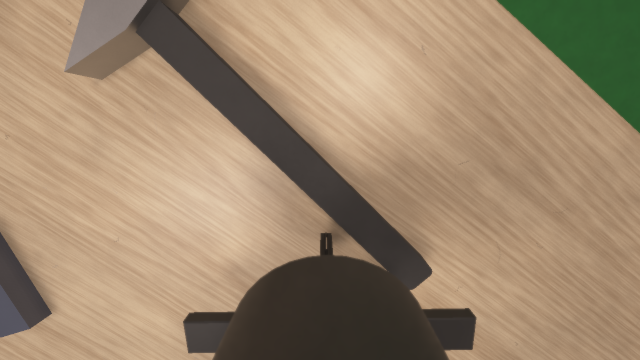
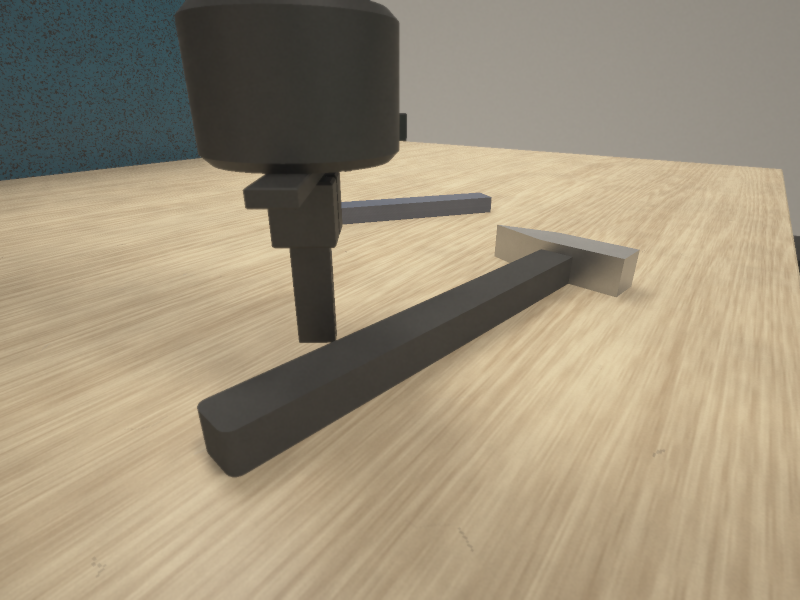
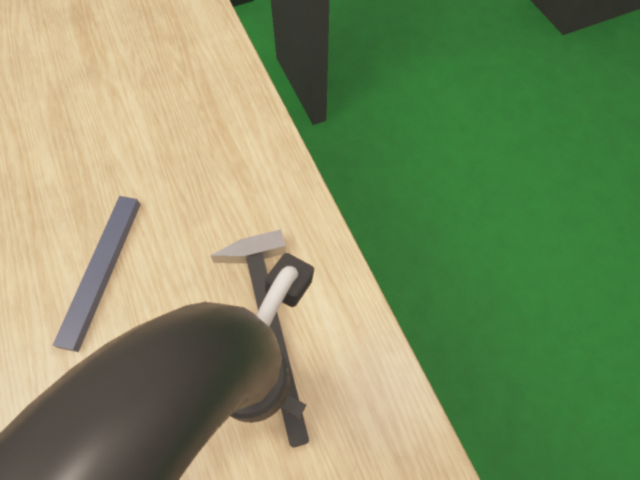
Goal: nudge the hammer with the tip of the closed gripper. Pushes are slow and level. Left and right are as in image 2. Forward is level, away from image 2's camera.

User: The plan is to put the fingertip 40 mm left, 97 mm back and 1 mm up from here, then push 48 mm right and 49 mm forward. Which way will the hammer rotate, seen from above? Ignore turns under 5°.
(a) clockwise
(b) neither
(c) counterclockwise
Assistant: b
